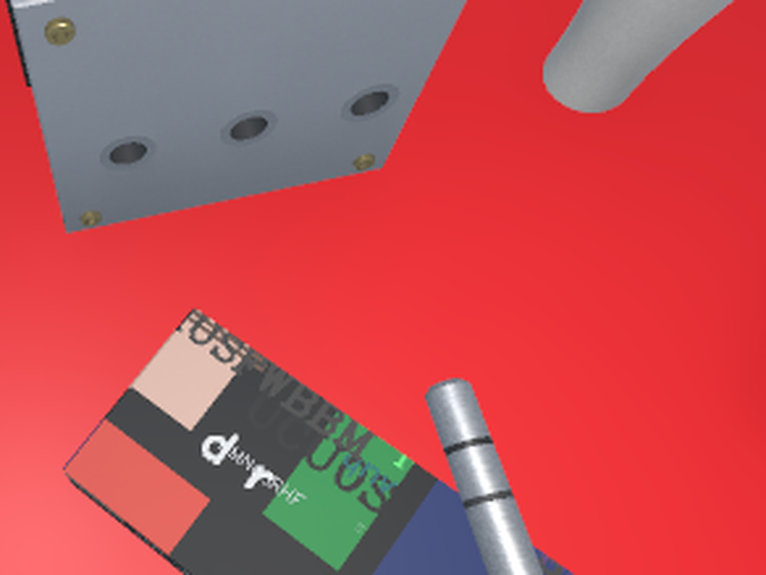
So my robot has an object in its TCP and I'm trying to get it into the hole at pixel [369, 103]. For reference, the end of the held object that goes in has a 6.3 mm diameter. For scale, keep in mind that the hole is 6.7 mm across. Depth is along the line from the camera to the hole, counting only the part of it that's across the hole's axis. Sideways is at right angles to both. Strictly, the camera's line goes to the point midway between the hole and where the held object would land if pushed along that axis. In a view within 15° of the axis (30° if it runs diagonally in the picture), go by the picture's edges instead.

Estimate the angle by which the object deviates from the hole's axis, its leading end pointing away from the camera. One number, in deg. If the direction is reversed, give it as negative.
3

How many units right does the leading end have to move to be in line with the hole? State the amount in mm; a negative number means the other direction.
3.2

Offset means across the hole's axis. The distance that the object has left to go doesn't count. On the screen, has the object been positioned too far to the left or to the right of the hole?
It has been positioned too far to the left.

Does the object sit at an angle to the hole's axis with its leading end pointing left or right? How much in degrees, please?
1° left

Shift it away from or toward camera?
Away
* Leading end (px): x=445, y=384
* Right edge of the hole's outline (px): x=388, y=95
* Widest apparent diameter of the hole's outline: 42 px
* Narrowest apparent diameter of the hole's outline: 19 px
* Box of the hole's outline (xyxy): [350, 91, 389, 115]
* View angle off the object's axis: 77°
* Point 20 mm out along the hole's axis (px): x=405, y=203
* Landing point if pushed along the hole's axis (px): x=339, y=79
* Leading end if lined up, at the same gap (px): x=472, y=390
